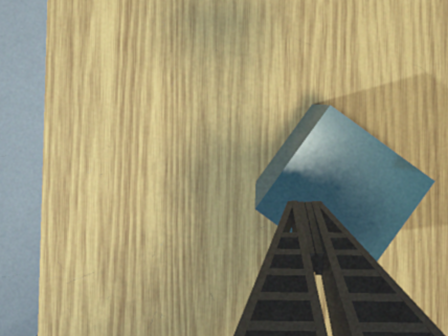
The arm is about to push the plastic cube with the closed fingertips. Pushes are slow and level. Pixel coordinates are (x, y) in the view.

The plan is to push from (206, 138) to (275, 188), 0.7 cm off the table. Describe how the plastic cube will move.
It slides, and turns counterclockwise by about 40° (seen from above).
